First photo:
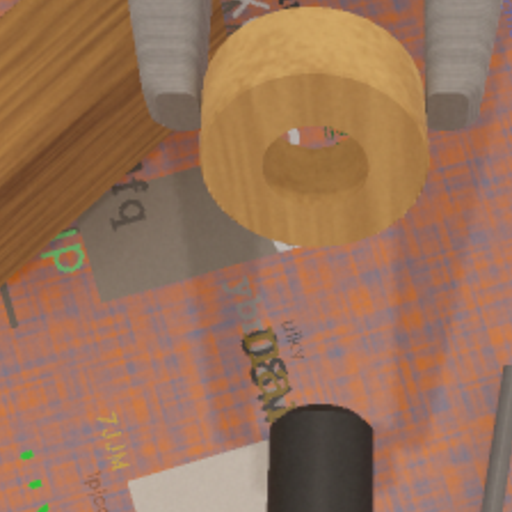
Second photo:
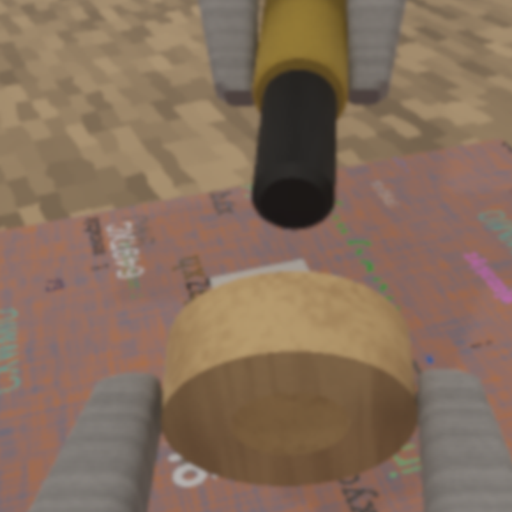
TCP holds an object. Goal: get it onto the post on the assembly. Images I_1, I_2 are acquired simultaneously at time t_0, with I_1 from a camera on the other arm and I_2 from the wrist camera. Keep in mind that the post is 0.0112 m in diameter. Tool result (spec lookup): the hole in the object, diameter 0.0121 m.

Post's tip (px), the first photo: (321, 420)
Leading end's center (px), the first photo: (315, 168)
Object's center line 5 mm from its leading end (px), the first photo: (314, 136)
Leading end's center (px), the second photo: (289, 345)
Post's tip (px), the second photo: (293, 203)
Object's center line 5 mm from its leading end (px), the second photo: (290, 385)
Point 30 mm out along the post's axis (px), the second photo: (281, 374)
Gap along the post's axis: 29 mm
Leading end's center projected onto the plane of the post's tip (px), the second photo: (299, 181)
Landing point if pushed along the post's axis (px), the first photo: (310, 406)
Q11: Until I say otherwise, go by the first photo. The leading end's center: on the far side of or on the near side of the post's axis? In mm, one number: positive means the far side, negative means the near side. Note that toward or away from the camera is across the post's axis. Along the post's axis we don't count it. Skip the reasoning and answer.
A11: -3
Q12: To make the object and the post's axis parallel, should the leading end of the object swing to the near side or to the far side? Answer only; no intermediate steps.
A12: Far side
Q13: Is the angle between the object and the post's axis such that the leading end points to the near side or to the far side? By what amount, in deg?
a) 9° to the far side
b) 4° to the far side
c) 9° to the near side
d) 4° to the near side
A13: c
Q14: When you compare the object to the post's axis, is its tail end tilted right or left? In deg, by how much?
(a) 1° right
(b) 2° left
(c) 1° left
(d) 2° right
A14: b
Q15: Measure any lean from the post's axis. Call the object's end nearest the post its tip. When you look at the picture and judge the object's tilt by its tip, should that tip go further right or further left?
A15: The tip should go further left.
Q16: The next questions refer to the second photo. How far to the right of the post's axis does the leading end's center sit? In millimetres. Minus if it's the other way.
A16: 1
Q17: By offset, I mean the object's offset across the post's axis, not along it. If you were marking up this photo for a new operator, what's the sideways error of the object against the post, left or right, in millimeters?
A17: Right, 1 mm
